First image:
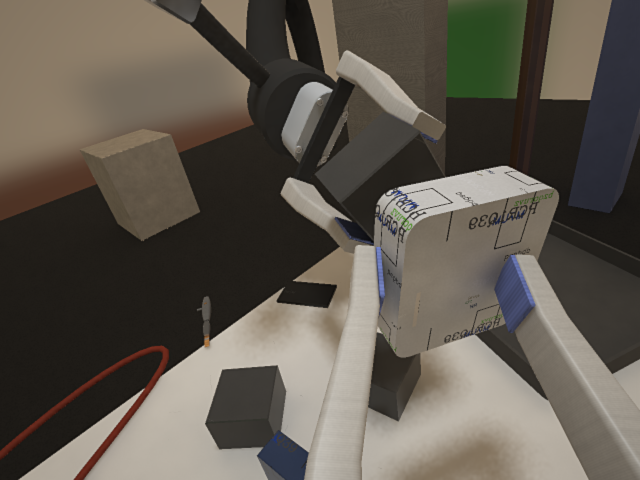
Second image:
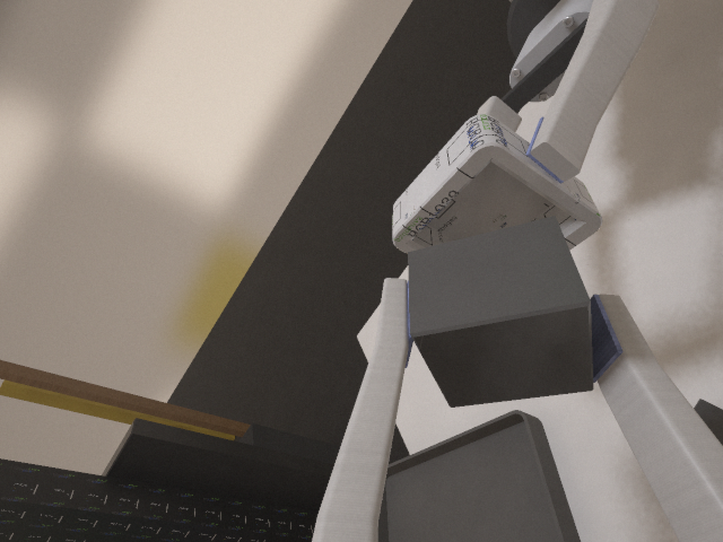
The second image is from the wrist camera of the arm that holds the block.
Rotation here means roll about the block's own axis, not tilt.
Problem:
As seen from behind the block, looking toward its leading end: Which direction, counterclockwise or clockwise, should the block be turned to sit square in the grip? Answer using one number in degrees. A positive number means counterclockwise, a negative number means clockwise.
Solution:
-25.0

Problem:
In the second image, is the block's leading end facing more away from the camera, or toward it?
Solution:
away
